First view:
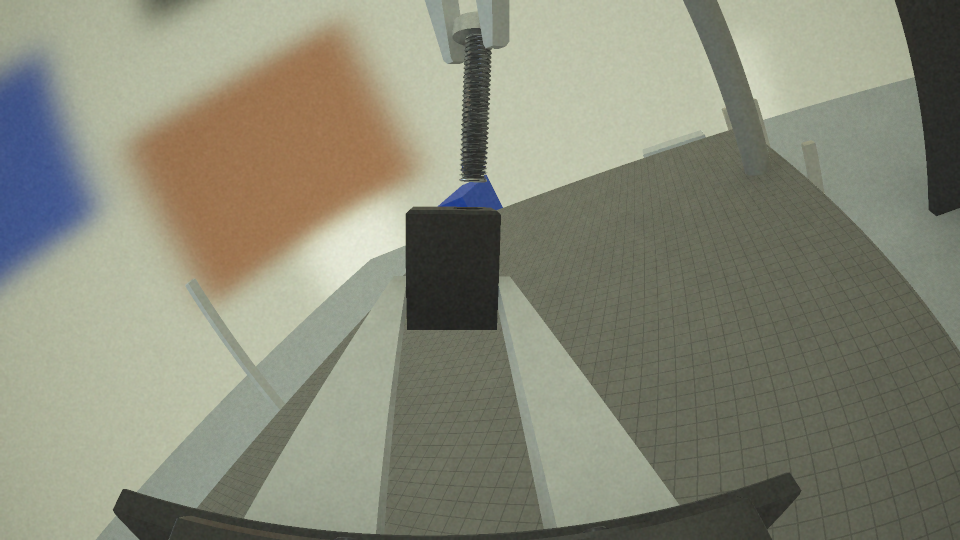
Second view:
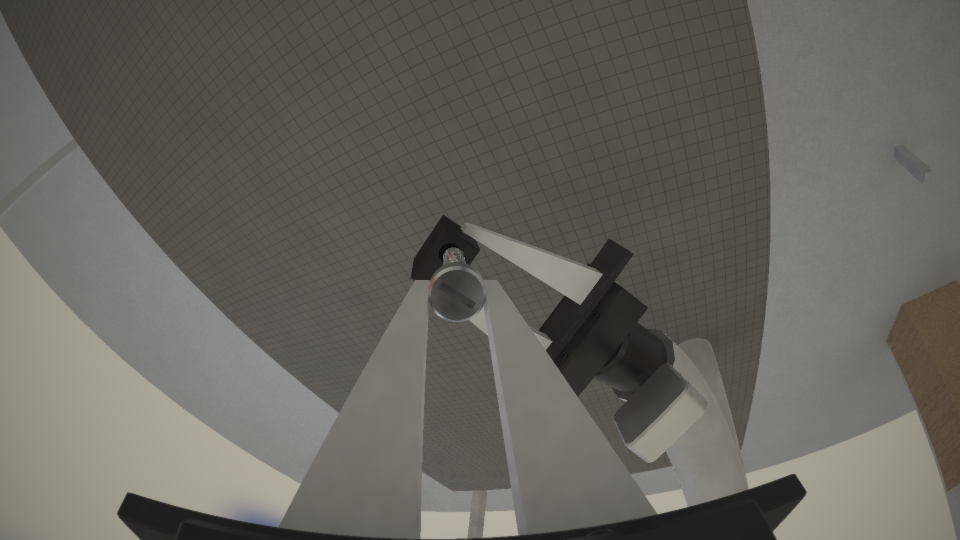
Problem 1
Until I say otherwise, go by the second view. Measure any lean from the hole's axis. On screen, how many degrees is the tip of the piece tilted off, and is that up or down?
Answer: 2°, down
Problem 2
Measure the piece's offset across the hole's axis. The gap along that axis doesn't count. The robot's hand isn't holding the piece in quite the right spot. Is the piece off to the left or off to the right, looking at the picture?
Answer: It's off to the right.
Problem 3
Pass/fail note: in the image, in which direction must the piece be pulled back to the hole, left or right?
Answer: Left
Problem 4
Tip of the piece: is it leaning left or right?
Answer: Right.
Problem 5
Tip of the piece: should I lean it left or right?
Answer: Left.
